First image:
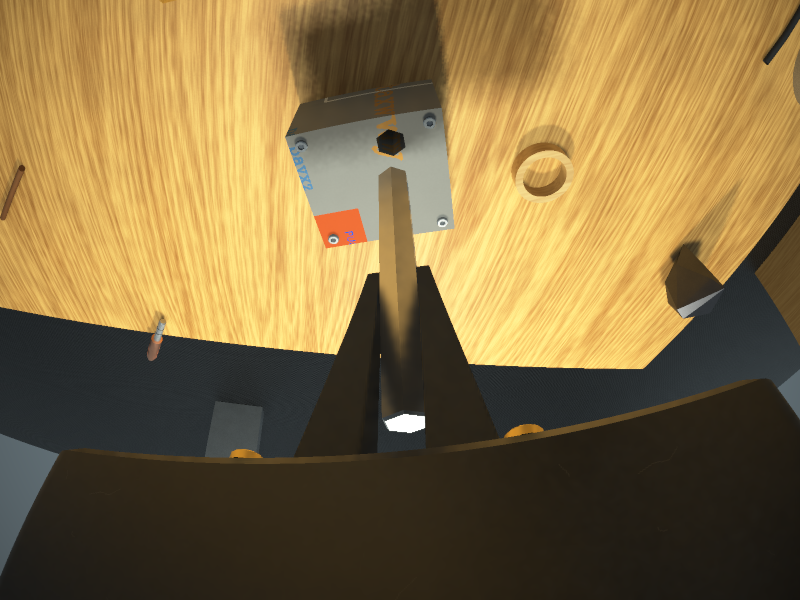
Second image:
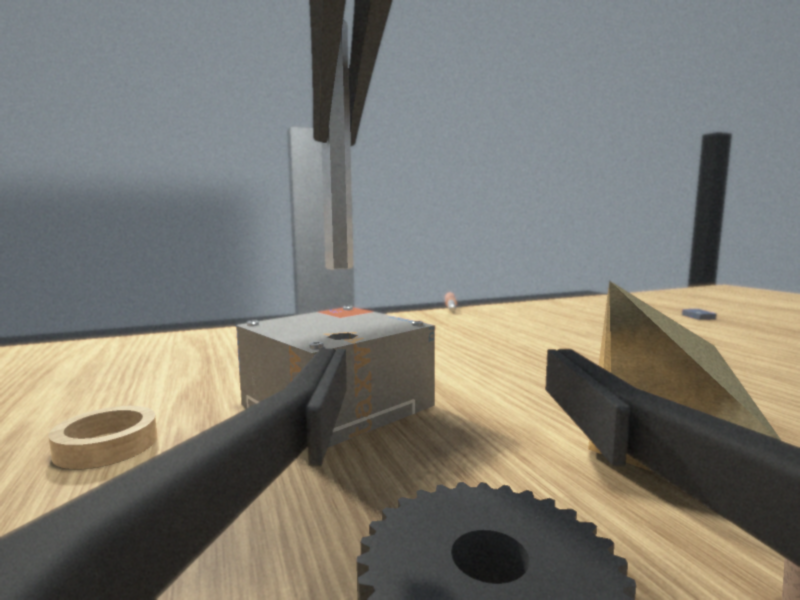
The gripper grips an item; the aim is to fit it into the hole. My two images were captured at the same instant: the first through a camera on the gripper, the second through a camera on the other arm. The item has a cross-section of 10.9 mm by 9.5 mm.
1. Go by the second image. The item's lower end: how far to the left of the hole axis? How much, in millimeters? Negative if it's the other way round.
0.4
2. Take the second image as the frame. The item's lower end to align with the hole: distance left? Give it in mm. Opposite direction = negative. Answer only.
-0.4
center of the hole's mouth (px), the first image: (390, 142)
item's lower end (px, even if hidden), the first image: (393, 178)
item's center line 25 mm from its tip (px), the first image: (395, 221)
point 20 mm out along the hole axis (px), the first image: (392, 167)
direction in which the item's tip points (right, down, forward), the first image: [-0.04, -0.74, 0.67]
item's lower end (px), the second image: (339, 268)
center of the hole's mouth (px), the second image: (342, 336)
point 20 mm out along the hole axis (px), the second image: (341, 286)
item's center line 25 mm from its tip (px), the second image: (337, 203)
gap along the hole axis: 27.2 mm
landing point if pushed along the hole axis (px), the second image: (341, 335)
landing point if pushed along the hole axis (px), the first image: (391, 144)
